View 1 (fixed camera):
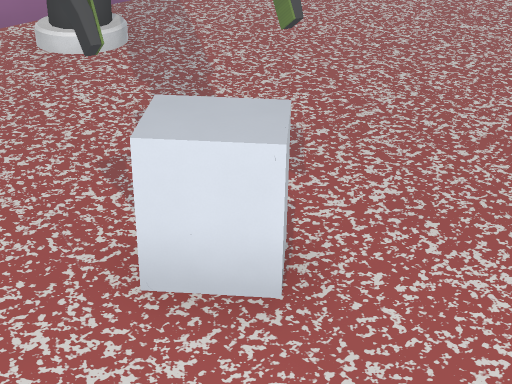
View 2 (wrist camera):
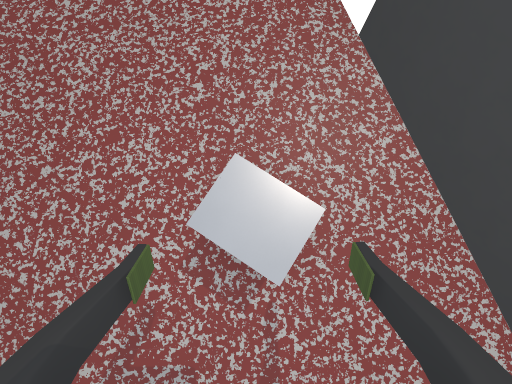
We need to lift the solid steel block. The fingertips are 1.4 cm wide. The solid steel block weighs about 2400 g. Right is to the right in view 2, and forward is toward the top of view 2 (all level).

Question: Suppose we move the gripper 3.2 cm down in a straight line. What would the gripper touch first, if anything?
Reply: Nothing
